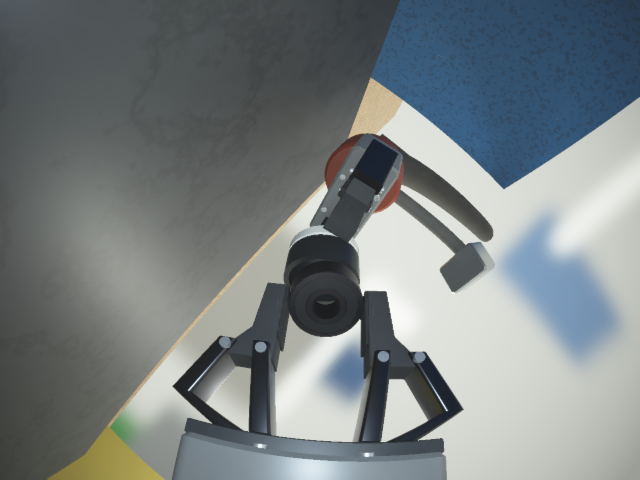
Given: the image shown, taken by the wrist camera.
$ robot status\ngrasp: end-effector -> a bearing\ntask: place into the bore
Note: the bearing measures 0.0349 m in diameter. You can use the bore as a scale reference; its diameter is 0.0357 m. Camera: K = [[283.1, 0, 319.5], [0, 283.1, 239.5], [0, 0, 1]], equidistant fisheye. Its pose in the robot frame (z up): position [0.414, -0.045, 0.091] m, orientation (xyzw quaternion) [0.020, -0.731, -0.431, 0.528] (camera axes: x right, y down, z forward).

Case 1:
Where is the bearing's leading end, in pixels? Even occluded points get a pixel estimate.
(325, 292)

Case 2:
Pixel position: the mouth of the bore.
(321, 282)

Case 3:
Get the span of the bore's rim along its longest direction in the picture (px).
66 px

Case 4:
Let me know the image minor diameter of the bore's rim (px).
42 px

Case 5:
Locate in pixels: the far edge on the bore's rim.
(319, 301)

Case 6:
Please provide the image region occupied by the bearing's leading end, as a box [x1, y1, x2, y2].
[291, 260, 359, 322]

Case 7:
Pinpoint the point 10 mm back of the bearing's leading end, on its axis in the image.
(326, 302)

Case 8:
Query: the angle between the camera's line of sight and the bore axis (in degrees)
50°

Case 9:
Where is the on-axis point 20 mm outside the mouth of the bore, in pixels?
(318, 313)

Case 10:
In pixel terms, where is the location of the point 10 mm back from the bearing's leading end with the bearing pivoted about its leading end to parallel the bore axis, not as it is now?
(324, 309)

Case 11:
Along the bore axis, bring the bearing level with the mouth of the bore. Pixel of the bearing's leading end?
(326, 278)

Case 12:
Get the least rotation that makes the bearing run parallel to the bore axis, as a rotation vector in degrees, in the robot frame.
[-11, -9, 23]

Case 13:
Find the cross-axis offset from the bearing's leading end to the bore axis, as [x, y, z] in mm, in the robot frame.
[0.3, 4.5, -0.7]

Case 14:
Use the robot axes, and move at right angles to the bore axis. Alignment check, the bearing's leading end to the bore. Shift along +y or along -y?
+y

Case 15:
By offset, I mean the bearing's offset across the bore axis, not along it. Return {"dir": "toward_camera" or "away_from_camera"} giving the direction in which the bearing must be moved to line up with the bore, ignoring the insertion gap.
{"dir": "away_from_camera"}

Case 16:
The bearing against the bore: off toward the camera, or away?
toward the camera

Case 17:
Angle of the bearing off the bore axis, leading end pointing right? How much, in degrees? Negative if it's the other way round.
-3

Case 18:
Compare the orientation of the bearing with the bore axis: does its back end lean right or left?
right

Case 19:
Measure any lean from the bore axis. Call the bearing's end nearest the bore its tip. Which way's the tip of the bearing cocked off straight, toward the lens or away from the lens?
Away

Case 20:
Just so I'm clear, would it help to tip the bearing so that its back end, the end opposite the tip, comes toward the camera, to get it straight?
No
